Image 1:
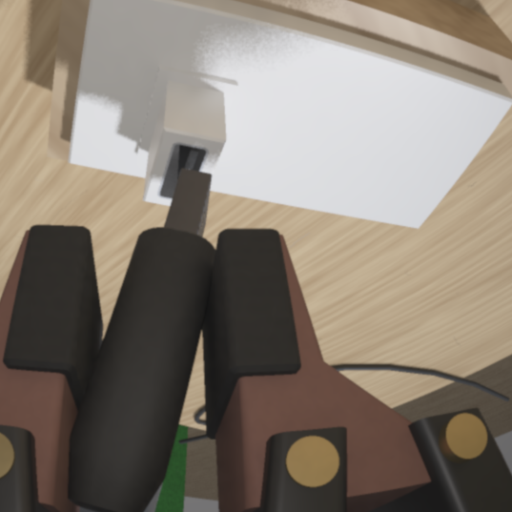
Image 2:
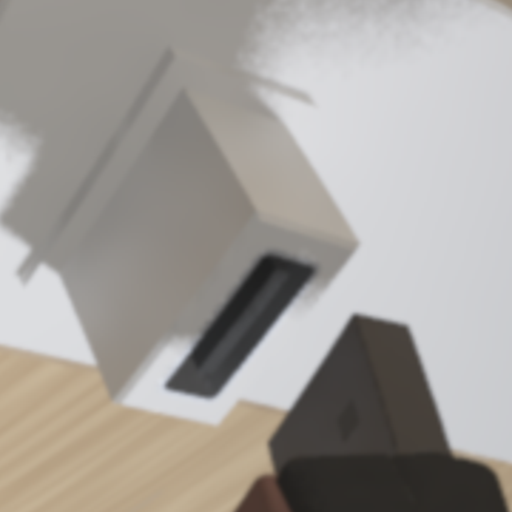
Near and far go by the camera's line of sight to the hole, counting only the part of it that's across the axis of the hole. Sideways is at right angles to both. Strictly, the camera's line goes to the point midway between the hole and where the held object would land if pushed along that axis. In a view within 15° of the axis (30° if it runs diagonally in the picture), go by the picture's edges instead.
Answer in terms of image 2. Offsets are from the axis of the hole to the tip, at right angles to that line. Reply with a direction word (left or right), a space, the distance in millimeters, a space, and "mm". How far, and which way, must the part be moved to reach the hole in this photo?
left 4 mm
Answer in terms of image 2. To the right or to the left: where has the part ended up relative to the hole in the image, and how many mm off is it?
To the right, 4 mm
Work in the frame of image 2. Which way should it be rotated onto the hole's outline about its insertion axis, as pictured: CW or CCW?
CW
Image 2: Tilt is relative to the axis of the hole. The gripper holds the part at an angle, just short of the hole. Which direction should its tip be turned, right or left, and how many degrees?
Left, 9 degrees
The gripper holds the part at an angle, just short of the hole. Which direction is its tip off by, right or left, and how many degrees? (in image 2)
Right, 9 degrees
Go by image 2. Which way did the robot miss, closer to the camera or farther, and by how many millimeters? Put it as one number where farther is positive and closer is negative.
-1 mm
